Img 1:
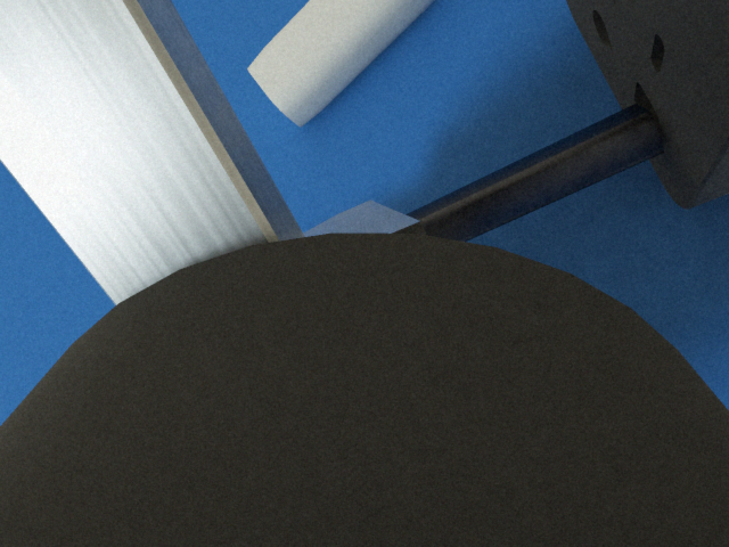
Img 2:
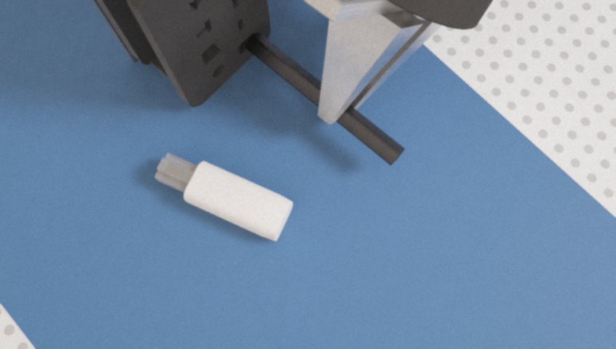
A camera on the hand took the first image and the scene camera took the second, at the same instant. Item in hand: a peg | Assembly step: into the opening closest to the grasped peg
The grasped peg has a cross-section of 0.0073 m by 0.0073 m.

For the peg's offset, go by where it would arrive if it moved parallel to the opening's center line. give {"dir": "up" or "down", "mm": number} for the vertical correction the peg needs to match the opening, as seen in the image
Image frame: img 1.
{"dir": "up", "mm": 2.7}

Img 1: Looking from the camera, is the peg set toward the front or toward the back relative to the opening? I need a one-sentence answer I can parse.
It is set toward the front.

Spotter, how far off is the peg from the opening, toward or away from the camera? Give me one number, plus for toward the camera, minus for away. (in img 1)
+2.3 mm
